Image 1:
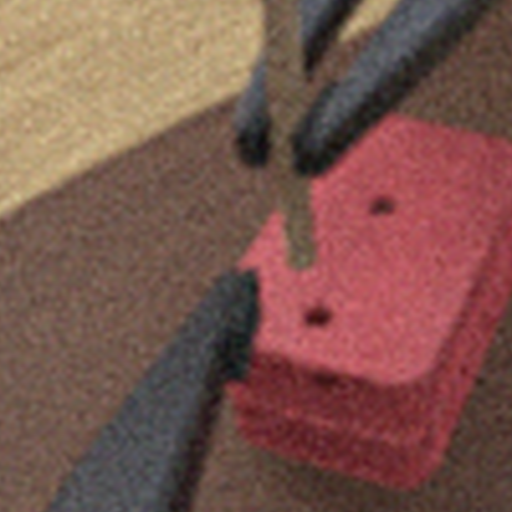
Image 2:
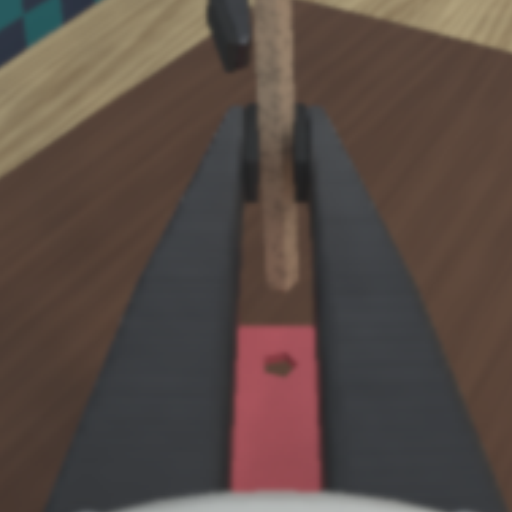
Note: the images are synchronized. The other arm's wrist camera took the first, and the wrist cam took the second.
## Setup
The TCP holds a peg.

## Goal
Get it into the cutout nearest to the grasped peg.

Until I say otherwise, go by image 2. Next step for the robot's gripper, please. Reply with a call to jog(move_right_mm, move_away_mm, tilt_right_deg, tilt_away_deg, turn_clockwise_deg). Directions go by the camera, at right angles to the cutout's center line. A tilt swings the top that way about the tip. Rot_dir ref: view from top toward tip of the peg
jog(-0.2, -3.9, 2, 0, 1)
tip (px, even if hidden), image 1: (301, 263)
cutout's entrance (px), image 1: (317, 316)
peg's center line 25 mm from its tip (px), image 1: (292, 174)
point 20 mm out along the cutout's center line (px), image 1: (309, 253)
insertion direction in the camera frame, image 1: [0.00, 0.67, 0.74]
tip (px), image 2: (280, 282)
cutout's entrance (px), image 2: (279, 364)
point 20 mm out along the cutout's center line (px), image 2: (279, 296)
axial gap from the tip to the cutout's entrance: 20.6 mm
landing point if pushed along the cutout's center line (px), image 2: (280, 351)
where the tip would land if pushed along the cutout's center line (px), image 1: (310, 328)
